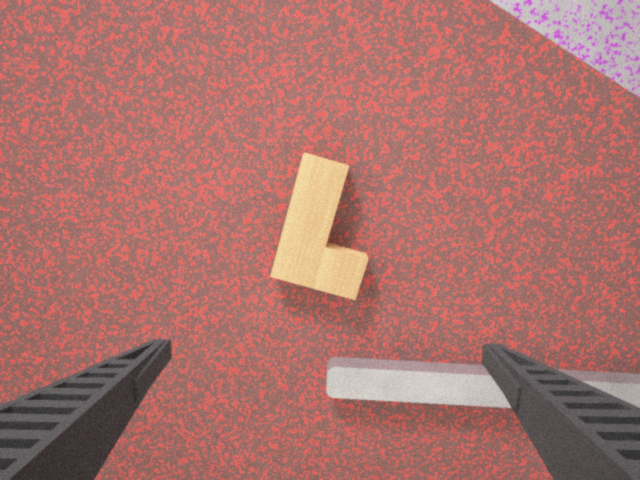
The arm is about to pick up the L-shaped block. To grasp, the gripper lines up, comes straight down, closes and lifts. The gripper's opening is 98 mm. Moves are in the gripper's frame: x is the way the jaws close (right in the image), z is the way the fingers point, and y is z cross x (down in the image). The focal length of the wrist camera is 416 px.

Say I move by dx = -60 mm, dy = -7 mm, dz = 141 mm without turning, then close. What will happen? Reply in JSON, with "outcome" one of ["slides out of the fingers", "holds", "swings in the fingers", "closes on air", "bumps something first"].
{"outcome": "bumps something first"}
